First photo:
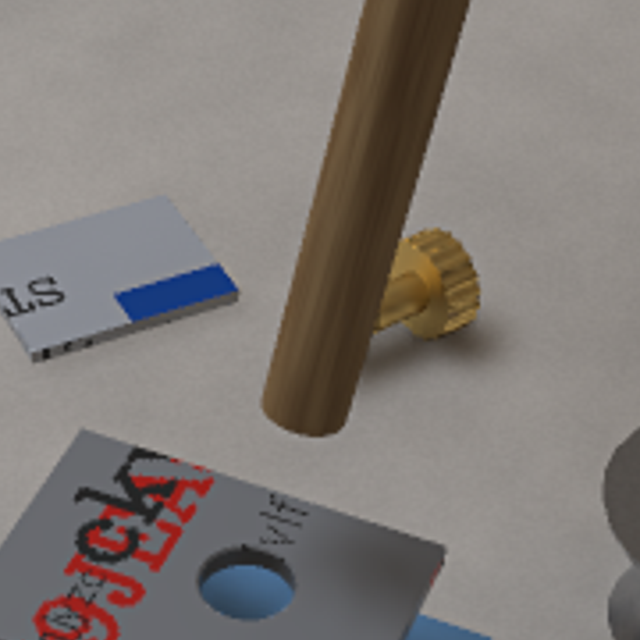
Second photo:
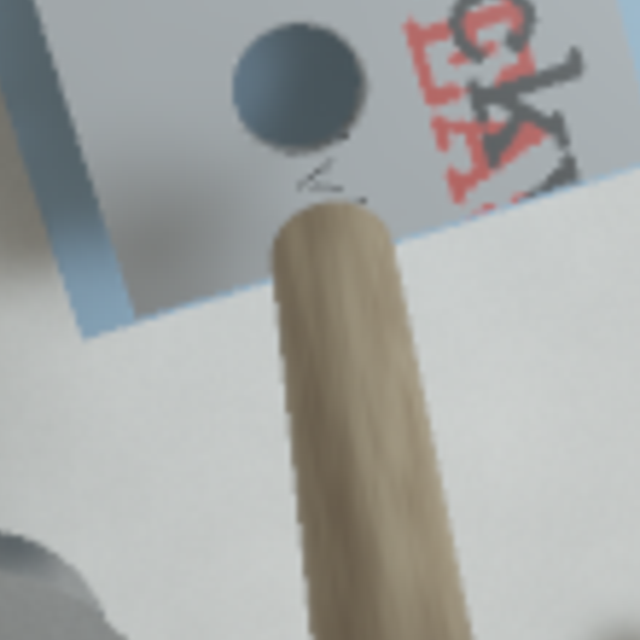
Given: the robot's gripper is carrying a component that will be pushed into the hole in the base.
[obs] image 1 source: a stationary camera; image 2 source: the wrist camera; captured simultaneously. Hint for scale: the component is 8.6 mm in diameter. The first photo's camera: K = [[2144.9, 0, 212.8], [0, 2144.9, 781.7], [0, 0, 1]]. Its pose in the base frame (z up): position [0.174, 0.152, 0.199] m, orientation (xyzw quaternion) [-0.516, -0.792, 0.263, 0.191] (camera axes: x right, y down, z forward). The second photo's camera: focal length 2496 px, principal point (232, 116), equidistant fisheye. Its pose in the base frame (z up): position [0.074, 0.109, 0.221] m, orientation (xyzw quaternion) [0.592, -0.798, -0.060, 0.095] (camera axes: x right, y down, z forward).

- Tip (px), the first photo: (303, 410)
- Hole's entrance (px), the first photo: (247, 582)
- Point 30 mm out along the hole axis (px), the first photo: (262, 355)
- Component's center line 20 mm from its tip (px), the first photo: (353, 230)
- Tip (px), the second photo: (333, 256)
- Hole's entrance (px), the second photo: (298, 89)
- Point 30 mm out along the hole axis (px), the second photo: (349, 184)
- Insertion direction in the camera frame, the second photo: [-0.08, -0.21, 0.97]
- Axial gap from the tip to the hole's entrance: 17.4 mm
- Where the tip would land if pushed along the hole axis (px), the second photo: (305, 196)
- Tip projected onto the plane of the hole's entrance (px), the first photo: (293, 536)
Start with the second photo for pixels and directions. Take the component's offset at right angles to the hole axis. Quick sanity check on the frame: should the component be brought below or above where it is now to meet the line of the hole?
Above
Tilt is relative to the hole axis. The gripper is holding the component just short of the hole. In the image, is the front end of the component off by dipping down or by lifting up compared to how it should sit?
up
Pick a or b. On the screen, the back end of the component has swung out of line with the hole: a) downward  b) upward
a
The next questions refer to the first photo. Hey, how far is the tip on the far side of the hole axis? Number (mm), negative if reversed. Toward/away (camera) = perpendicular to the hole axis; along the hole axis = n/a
7.0
